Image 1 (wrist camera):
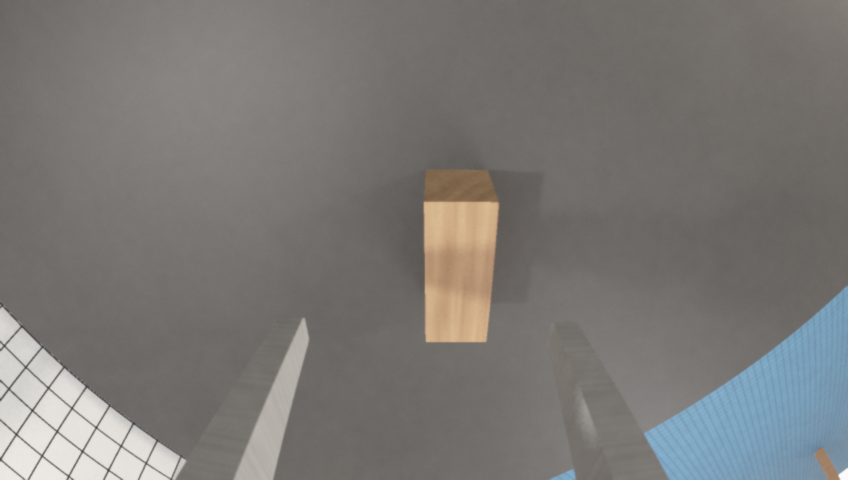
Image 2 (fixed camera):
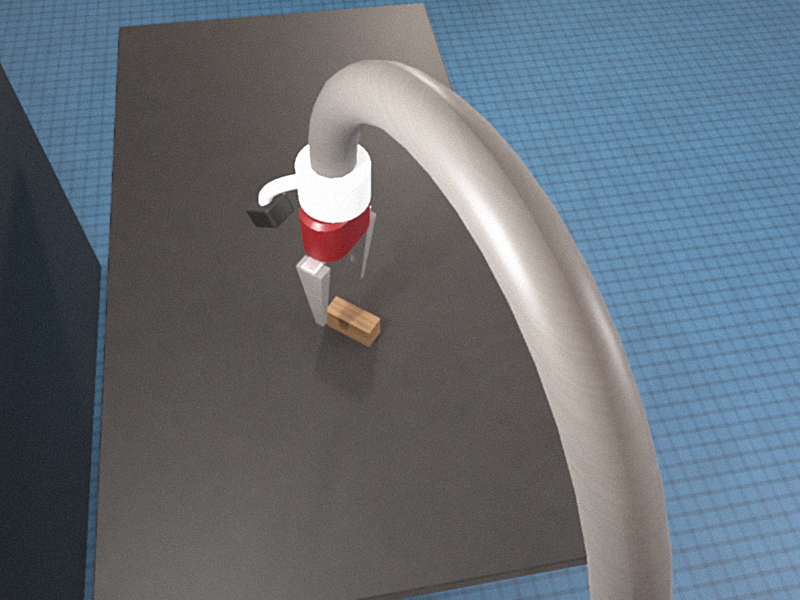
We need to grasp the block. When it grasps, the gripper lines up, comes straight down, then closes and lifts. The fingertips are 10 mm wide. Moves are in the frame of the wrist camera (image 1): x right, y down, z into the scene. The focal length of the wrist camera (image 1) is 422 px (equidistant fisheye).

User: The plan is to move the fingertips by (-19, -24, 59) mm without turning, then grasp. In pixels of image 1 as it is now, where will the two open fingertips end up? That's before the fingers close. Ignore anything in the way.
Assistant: (300, 242) and (464, 245)

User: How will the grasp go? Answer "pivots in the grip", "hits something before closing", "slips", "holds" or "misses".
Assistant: hits something before closing

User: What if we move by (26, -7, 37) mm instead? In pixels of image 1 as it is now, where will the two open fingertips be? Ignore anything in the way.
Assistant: (402, 289) and (585, 290)

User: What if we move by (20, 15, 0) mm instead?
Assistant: (377, 378) and (609, 375)
